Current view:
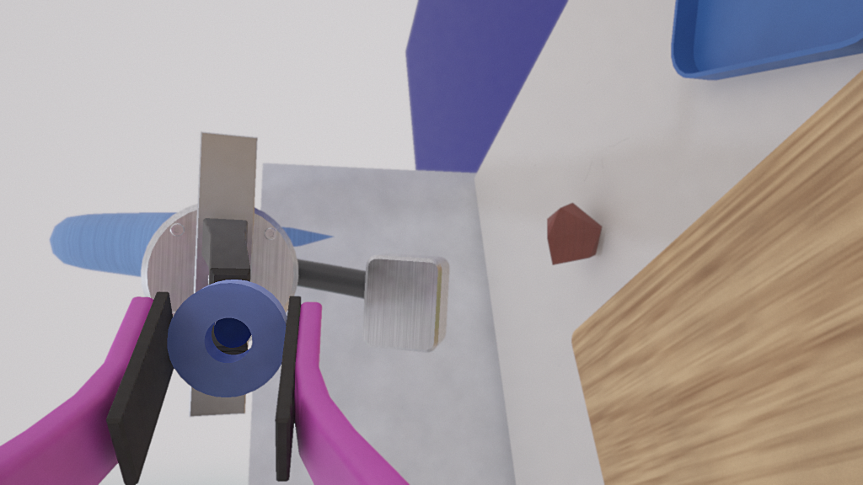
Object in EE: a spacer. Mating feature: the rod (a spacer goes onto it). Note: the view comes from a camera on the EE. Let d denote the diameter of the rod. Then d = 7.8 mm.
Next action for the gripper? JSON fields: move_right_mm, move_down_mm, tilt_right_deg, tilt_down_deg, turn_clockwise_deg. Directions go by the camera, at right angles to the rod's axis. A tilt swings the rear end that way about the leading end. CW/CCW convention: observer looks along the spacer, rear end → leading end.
{"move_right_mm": 0.0, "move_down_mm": -0.2, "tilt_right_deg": 10, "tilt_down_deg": 1, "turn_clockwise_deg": 0}
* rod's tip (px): (233, 329)
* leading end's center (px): (234, 333)
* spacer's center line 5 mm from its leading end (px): (230, 338)
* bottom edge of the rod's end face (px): (233, 347)
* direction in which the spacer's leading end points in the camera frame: [-0.17, -0.04, 0.98]
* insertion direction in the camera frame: [-0.34, -0.05, 0.94]
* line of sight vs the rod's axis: 11.1°
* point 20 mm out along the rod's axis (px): (236, 350)
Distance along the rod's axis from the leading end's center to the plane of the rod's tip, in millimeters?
Can't tell exactly from nearly end-on: roughly 0 to 6 mm. A side view would settle it.
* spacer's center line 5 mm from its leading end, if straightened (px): (234, 338)
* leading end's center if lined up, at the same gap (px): (234, 332)
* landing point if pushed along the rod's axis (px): (233, 330)
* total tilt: 10.2°
